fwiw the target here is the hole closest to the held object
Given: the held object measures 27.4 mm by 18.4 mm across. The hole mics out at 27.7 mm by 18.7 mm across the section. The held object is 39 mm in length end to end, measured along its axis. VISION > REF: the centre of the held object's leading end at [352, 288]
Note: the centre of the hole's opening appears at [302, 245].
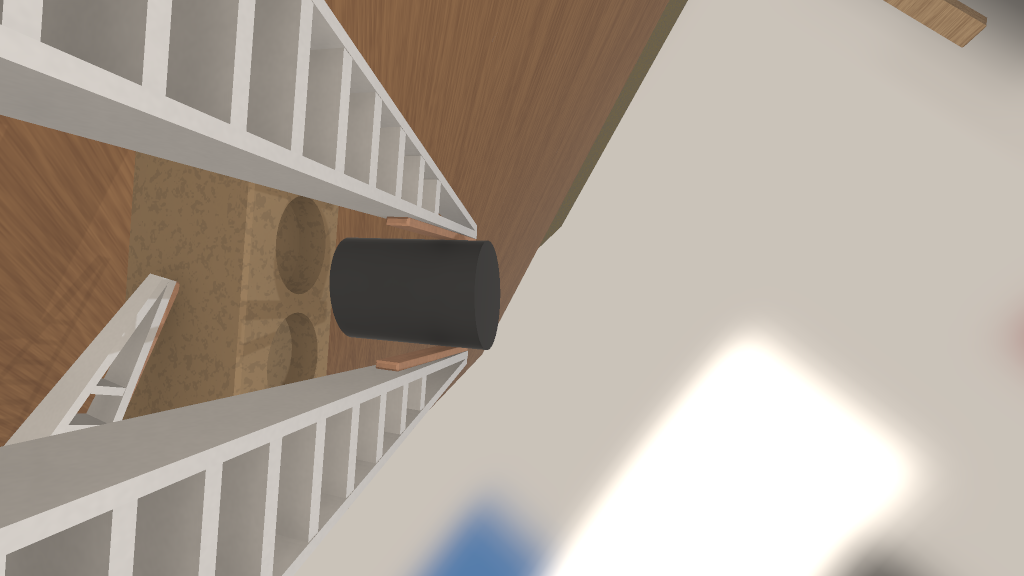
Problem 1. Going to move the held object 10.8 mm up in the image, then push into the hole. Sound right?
Not yet. Tilt the held object's rear end 2 degrees toward the camera, pivoting on its leading end. Twist it 14 degrees clockwise, as seen from its rear end. Then make that move, and slide it straight in.

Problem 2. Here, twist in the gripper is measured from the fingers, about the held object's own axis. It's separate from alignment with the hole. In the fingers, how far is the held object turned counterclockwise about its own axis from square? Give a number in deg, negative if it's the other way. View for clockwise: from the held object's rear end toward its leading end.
14

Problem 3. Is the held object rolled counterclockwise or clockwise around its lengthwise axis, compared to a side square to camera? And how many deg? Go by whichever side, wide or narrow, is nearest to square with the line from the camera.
Counterclockwise, 15 degrees
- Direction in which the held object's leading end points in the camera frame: [-0.95, -0.05, 0.30]
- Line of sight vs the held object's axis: 55 degrees
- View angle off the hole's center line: 47 degrees
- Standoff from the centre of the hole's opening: 17.7 mm
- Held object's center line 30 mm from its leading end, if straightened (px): [452, 297]
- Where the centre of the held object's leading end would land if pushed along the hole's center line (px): [300, 283]
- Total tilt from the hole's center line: 3 degrees
